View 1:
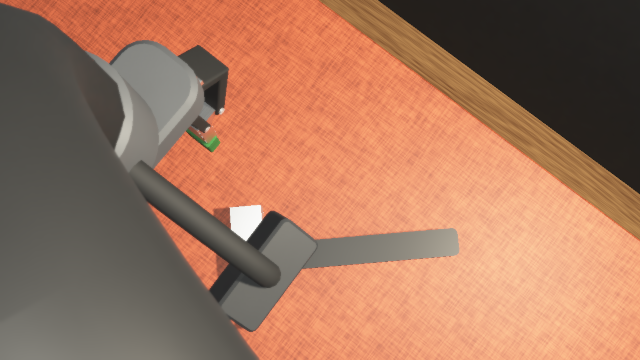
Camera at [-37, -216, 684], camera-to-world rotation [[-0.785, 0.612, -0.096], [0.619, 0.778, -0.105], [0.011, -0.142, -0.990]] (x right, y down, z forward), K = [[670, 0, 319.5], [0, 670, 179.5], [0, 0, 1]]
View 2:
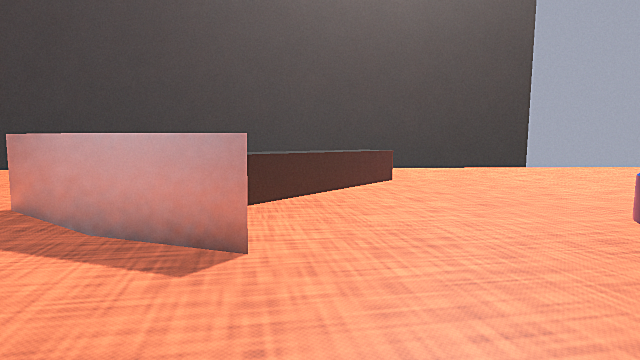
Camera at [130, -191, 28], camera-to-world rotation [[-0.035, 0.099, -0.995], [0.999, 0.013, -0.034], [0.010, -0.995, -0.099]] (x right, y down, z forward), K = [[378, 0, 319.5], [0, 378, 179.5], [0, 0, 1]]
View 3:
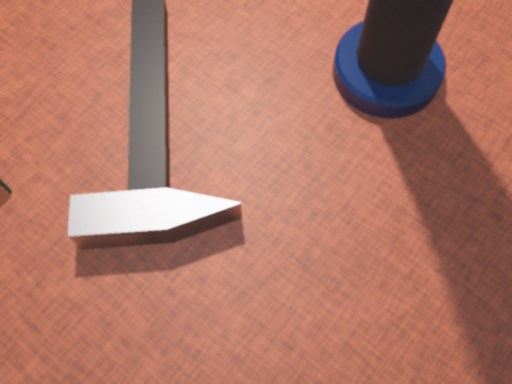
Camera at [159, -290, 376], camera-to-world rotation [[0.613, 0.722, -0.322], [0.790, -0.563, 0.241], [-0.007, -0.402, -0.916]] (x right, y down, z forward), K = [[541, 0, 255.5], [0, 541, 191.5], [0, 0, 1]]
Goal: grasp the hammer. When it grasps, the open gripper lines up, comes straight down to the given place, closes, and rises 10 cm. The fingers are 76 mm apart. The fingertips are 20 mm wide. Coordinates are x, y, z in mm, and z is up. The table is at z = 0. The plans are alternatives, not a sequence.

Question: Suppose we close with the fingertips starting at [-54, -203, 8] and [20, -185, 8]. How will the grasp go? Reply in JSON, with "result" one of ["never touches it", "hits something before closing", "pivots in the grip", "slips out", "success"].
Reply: {"result": "hits something before closing"}

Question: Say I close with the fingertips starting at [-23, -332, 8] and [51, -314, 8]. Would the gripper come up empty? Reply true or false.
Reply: true
